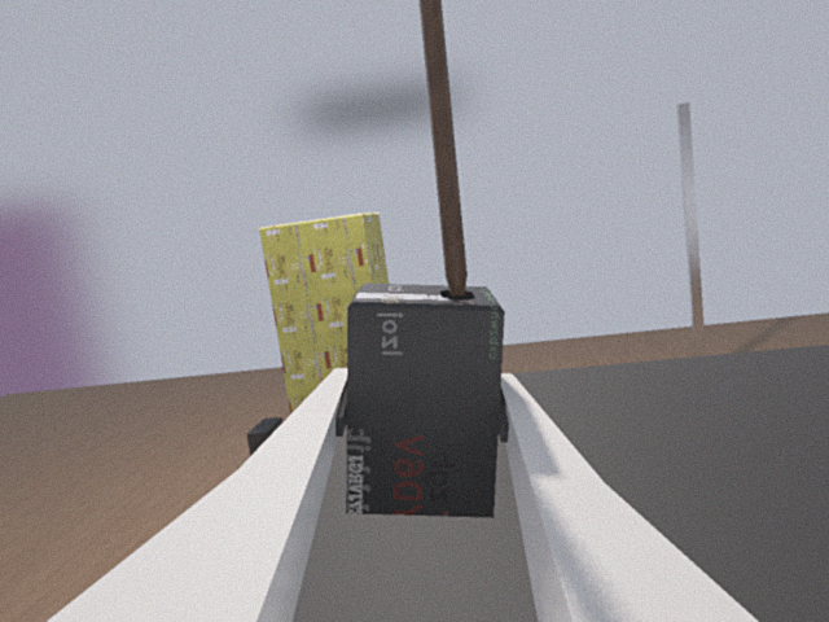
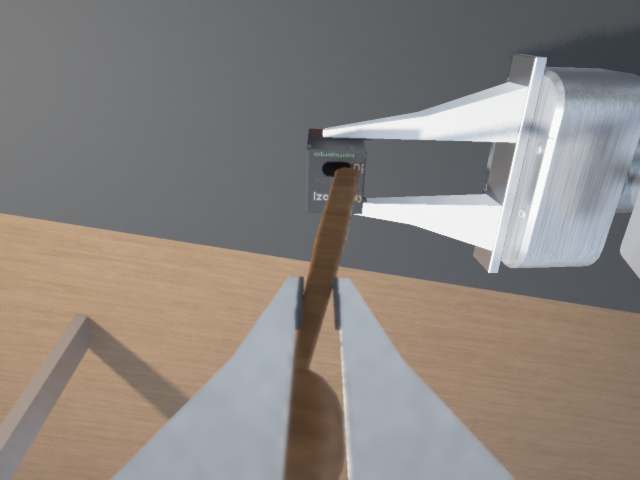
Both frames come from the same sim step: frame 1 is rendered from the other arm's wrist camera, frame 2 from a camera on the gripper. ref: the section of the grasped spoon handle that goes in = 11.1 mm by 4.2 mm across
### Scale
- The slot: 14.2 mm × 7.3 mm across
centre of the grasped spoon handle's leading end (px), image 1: (457, 295)
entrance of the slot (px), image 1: (457, 294)
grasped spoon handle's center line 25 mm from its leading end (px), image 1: (446, 175)
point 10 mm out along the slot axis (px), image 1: (458, 248)
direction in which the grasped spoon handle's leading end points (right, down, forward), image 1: [0.10, 0.99, 0.04]
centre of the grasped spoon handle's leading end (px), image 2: (348, 170)
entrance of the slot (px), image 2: (337, 169)
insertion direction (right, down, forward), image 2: [0.00, -0.43, 0.90]
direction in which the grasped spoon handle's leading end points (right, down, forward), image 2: [0.15, -0.53, 0.84]
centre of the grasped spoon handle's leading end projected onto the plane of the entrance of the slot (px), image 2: (348, 169)
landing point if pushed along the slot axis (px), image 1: (457, 298)
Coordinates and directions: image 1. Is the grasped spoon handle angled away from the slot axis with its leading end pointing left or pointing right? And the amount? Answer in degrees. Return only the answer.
8 degrees right
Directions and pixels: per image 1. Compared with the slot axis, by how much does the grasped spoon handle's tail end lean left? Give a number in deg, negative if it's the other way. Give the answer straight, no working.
8
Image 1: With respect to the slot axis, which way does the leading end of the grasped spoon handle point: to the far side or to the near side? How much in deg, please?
8 degrees to the near side
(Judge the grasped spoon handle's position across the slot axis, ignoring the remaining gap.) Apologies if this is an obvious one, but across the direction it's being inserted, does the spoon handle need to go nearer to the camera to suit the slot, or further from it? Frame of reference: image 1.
further
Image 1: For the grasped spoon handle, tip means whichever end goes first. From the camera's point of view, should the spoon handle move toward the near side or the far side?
Toward the far side.
